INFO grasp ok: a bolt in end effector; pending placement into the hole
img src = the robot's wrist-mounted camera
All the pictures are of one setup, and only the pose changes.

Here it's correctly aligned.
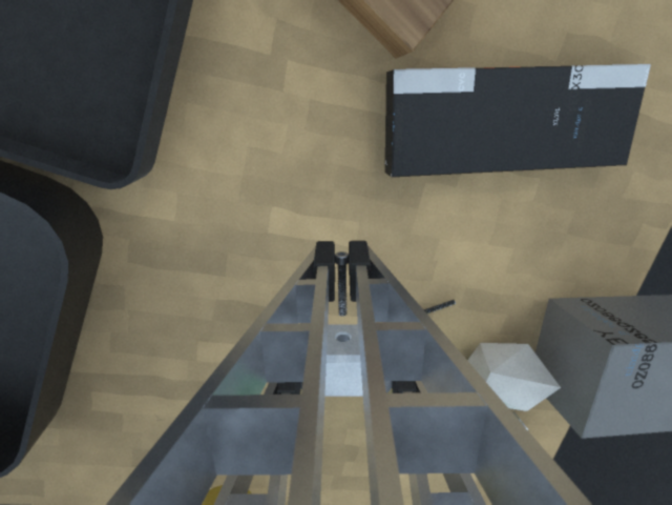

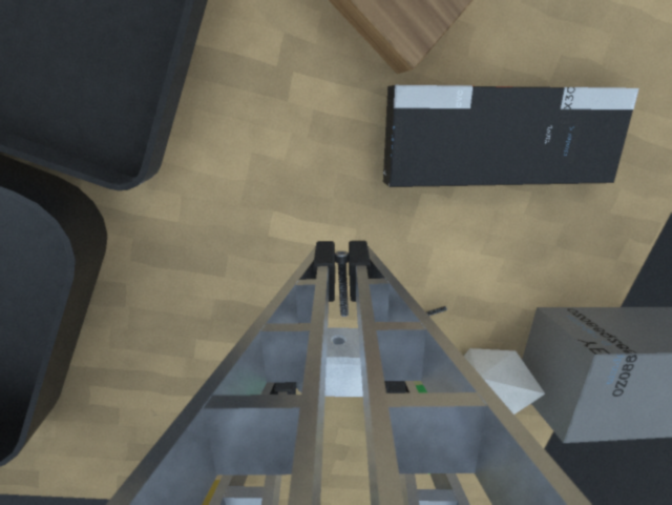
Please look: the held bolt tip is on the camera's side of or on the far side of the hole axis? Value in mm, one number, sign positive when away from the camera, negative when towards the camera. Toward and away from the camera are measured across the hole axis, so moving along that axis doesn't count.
-5.6

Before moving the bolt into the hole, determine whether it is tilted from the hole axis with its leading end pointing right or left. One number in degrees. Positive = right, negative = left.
+4

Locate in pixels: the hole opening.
[338, 339]

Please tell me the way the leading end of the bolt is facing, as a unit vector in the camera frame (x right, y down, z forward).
[0.05, 0.93, 0.36]

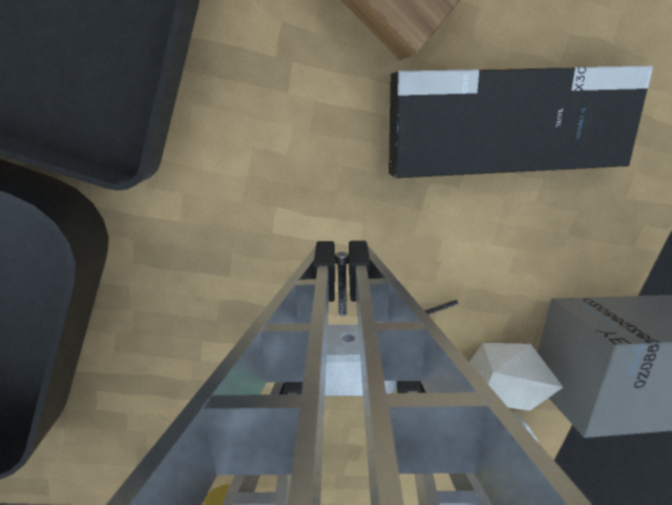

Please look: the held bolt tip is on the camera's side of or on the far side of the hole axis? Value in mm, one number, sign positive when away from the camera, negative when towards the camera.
-0.9

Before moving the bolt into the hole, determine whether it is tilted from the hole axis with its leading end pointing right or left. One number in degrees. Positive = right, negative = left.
0

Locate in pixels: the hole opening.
[348, 336]

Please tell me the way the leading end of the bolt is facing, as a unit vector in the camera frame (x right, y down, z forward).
[0.02, 0.91, 0.41]

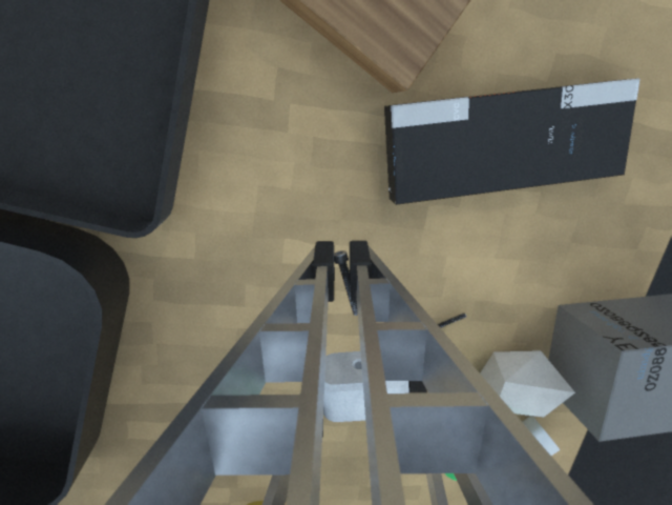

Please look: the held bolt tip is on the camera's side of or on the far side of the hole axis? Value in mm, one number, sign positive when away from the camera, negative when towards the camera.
-4.4

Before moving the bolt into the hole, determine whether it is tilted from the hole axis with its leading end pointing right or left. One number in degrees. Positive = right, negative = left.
+10

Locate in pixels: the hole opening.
[359, 363]

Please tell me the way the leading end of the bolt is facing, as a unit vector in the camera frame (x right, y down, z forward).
[0.27, 0.91, 0.33]

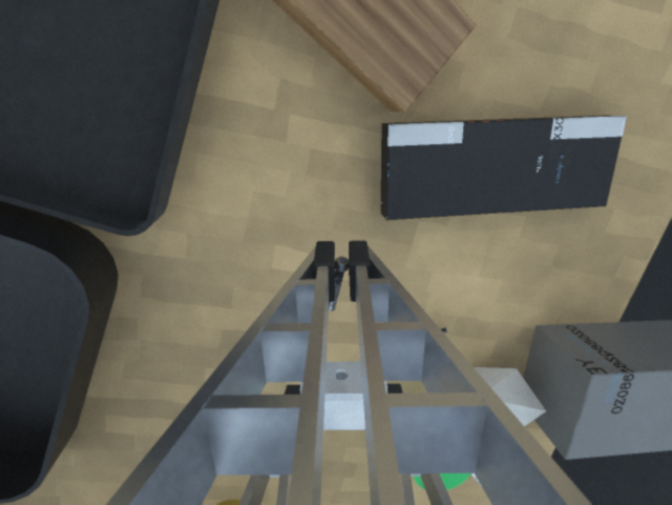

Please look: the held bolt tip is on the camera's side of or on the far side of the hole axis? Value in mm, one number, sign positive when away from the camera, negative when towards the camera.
+0.1

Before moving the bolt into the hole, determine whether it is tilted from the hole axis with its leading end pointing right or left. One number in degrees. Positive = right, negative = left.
-11

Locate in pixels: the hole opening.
[341, 374]

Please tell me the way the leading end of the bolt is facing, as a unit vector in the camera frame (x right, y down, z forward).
[-0.18, 0.77, 0.62]

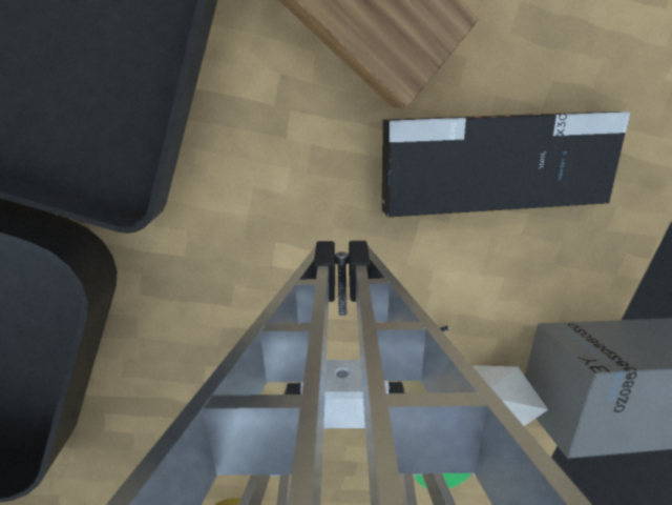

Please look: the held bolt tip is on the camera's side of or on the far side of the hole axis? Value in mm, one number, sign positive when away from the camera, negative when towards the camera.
-3.8

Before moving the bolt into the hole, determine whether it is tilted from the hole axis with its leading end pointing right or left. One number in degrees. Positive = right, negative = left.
0

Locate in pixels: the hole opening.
[342, 372]

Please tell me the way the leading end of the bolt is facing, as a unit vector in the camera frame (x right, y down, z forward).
[0.02, 0.91, 0.41]

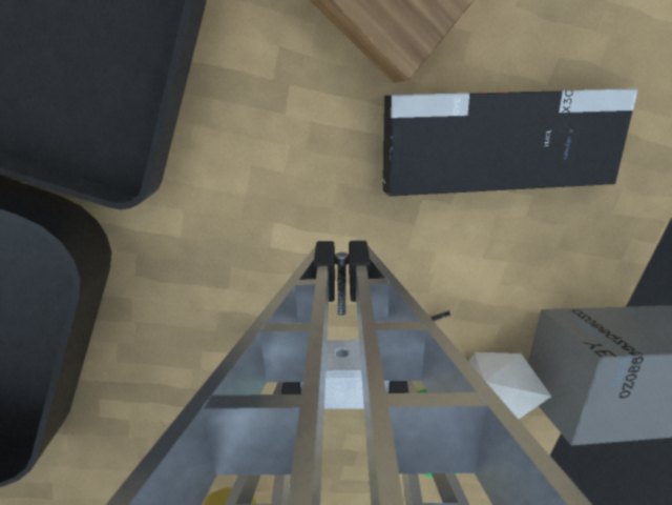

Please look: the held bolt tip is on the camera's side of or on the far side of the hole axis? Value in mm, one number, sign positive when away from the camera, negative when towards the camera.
-3.1

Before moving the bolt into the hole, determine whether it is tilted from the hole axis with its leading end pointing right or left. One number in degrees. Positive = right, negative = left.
-1

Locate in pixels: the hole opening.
[341, 352]

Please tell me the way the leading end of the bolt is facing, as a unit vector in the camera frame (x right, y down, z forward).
[0.00, 0.90, 0.43]

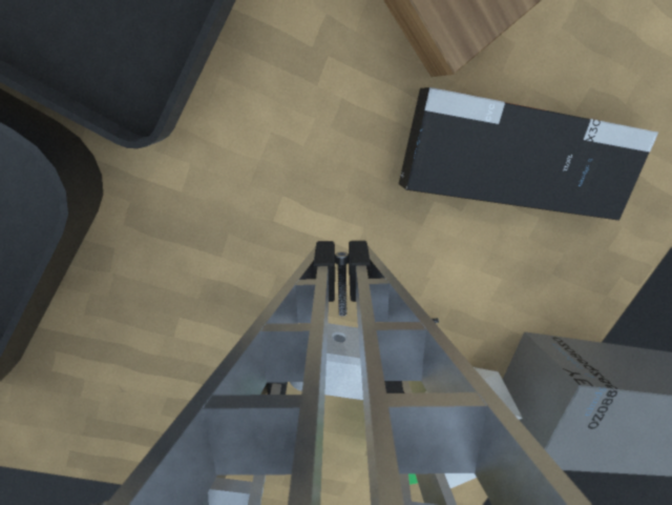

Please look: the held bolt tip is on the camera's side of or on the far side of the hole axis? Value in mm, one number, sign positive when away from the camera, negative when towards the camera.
-0.9

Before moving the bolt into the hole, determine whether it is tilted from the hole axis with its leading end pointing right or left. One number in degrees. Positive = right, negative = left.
+11

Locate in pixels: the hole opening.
[339, 337]

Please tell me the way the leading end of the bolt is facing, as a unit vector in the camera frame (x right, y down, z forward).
[0.02, 0.91, 0.41]
